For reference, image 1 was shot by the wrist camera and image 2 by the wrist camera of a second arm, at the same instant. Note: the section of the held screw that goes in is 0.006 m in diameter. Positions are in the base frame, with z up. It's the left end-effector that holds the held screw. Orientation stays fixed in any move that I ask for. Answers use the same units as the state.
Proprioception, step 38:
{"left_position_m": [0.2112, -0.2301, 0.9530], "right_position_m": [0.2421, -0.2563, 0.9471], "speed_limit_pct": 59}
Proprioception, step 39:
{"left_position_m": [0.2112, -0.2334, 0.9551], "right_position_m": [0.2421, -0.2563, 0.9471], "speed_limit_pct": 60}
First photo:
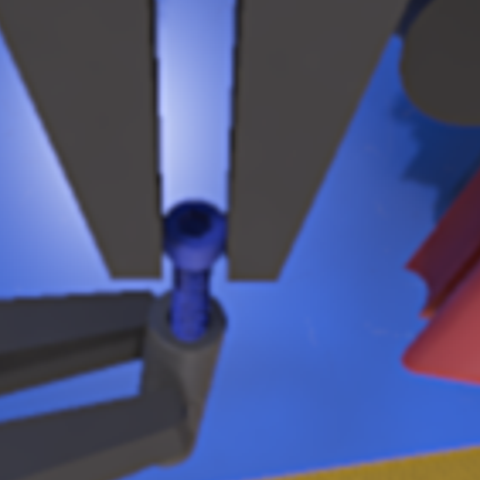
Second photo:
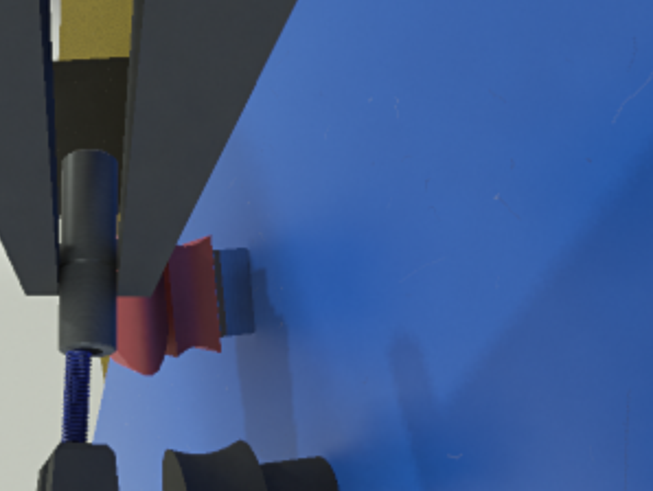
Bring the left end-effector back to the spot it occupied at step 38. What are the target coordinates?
[0.2112, -0.2301, 0.9530]
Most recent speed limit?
60%
